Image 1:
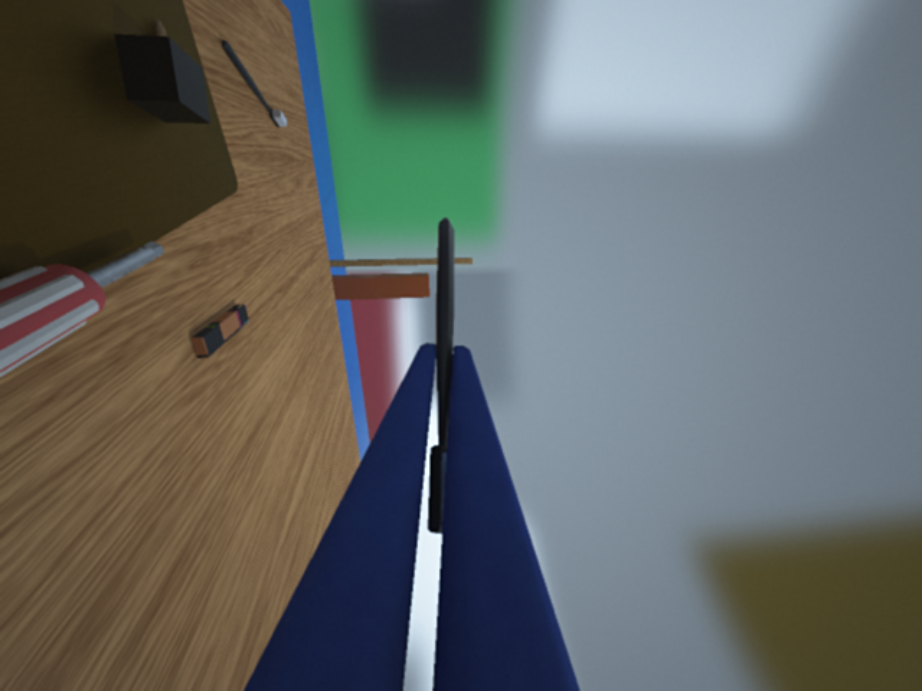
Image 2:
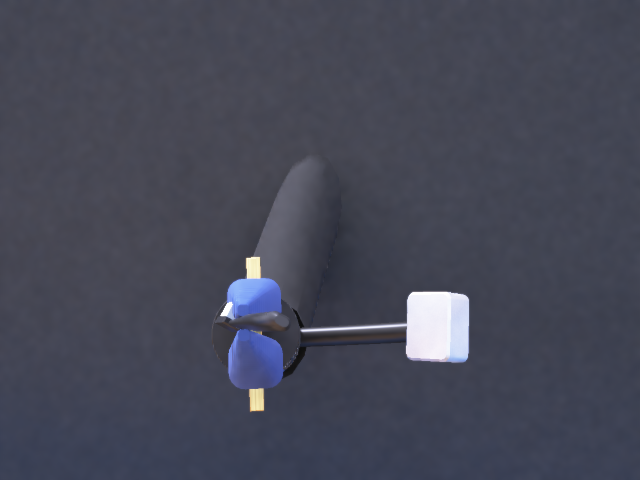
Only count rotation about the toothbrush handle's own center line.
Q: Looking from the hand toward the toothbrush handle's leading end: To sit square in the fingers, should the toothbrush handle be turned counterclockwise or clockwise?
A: Clockwise

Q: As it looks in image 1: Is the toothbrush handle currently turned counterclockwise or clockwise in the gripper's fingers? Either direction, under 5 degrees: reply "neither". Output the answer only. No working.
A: Counterclockwise

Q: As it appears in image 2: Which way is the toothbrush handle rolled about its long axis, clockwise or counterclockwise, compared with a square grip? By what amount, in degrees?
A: 28.9 degrees clockwise
